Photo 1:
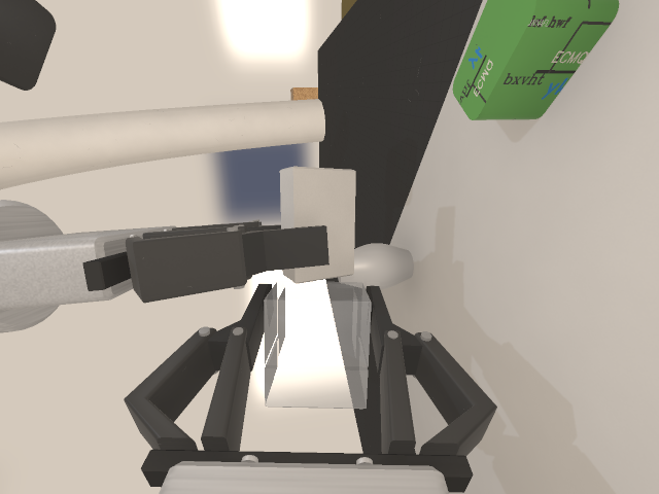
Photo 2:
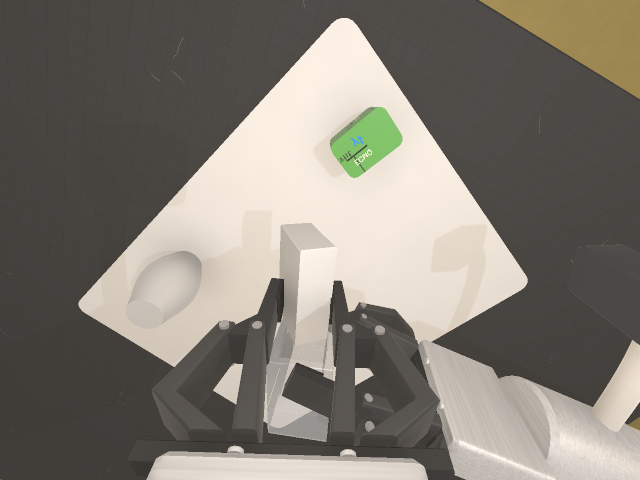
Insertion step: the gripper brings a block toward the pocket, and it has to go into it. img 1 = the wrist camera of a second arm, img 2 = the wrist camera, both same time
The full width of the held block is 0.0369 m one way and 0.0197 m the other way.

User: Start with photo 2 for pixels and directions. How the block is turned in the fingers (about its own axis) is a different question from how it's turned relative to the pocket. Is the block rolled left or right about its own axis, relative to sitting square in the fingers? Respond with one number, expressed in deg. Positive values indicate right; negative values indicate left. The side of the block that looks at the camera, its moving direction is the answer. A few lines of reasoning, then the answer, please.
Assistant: Across its tip, its midline runs from x=287, y=325 to x=314, y=320
Square in the fingers, that would run from x=286, y=321 to x=315, y=323
So it's rolled about 22° right
Final answer: +22
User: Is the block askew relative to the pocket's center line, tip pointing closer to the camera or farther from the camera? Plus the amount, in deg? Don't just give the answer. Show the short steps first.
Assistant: If it were straight, the block would be seen about 51° from end-on
It's seen about 50° from end-on
Its tail end leans 51 - 50 = 1° closer to the camera, so its tip points farther from the camera
Final answer: 1° farther
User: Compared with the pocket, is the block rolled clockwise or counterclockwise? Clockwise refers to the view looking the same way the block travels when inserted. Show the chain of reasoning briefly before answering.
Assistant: Across its tip, its midline runs from x=287, y=325 to x=314, y=320
Matched to the pocket, that would run from x=287, y=320 to x=314, y=324
So it's rolled about 29° counterclockwise
Final answer: Counterclockwise
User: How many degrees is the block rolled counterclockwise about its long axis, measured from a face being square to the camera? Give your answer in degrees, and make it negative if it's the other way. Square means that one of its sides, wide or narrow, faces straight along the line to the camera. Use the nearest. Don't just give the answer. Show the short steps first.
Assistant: Across its tip, its midline runs from x=287, y=325 to x=314, y=320
Square to the camera, that would run from x=286, y=321 to x=315, y=323
So it's rolled about 21° counterclockwise
Final answer: +21
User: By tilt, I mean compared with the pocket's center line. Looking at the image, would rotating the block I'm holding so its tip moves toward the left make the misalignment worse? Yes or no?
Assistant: Yes
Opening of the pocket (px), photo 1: x=318, y=289
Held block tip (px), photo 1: x=318, y=275
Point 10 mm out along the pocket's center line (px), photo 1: x=319, y=272
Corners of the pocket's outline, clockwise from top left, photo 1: x=285, y=283, x=353, y=284, x=358, y=297, x=278, y=296
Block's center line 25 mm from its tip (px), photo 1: x=318, y=233
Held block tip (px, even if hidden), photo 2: x=300, y=322
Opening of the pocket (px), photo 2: x=307, y=332
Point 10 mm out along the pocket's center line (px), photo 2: x=307, y=319
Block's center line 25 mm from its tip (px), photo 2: x=303, y=289
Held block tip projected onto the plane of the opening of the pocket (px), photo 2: x=300, y=332
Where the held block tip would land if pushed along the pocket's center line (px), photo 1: x=318, y=287
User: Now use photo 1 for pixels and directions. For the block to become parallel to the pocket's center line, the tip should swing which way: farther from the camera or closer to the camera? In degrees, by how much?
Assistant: 2° closer
